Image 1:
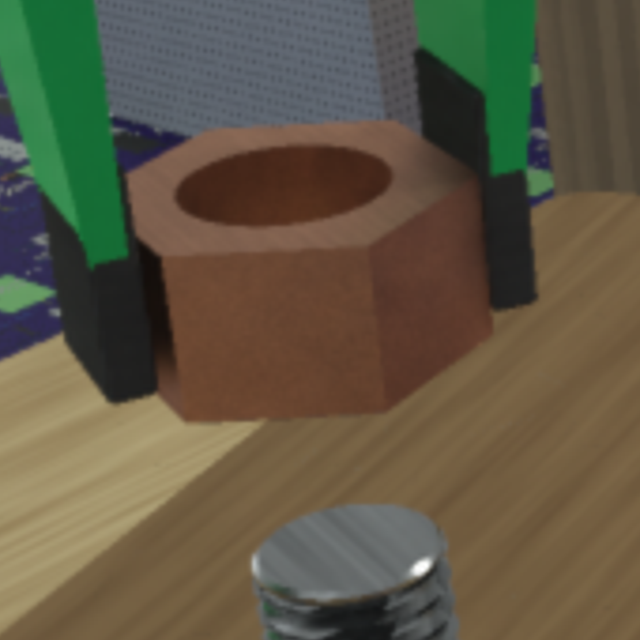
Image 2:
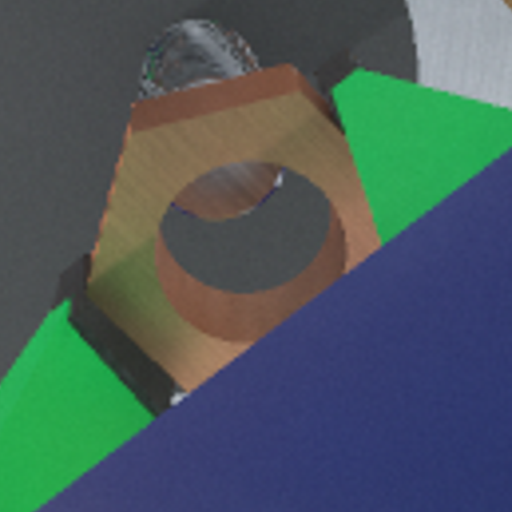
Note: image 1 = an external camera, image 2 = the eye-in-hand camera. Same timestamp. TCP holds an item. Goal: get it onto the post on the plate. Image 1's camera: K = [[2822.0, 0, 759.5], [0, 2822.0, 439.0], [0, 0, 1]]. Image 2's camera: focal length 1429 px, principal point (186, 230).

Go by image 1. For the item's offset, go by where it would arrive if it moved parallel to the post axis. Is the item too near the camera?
No
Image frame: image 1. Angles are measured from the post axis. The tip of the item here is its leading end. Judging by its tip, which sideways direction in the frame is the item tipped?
Left
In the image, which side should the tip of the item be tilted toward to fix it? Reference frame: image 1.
Right
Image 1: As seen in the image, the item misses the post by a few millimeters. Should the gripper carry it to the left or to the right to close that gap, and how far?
To the right, 1 mm
